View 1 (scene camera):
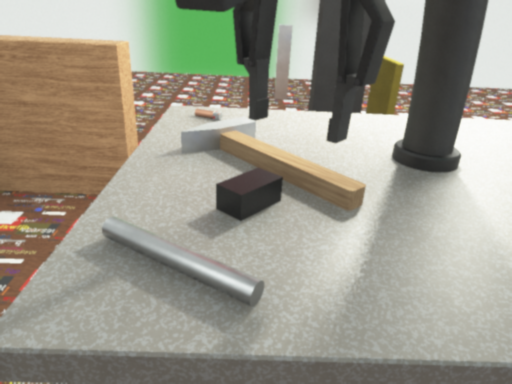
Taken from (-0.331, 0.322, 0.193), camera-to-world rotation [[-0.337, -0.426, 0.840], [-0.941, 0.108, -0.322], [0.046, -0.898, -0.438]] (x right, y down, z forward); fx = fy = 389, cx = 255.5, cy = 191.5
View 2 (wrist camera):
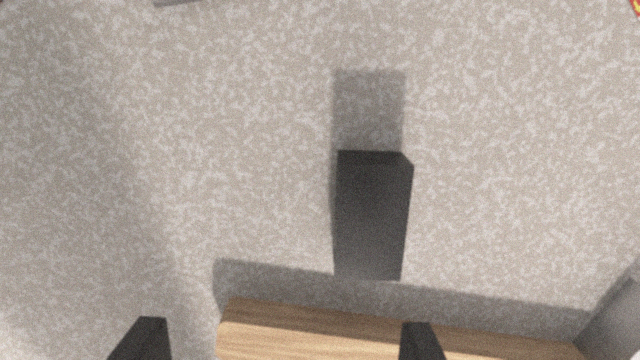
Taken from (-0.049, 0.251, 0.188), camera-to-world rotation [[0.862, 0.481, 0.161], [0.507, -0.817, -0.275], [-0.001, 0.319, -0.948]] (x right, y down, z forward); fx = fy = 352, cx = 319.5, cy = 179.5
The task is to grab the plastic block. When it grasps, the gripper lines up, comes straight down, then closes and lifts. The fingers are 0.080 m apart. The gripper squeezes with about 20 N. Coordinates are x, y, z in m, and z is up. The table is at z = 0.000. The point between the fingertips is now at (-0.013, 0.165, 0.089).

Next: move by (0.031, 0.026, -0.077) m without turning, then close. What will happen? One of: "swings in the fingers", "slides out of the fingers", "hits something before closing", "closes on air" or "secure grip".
secure grip

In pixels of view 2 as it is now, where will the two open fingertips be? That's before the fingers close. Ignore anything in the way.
(297, 224) and (443, 227)

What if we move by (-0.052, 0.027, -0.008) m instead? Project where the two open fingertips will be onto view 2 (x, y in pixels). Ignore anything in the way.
(63, 196) and (309, 201)

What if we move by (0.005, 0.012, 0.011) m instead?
(185, 345) and (442, 350)

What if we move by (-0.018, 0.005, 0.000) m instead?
(124, 306) and (362, 311)
